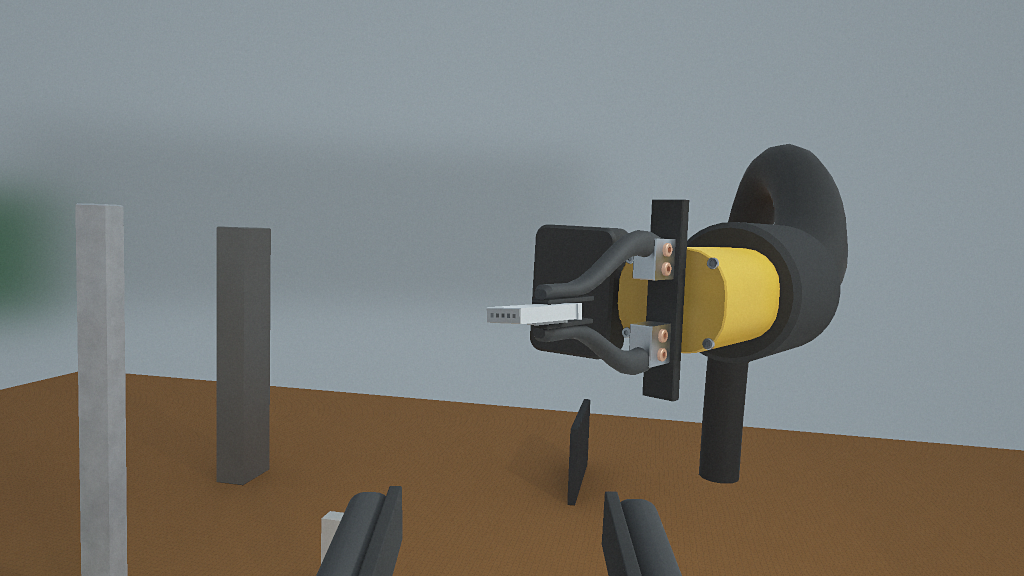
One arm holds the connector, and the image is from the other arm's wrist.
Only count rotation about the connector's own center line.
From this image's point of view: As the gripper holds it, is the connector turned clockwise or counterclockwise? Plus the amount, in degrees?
counterclockwise, 5°
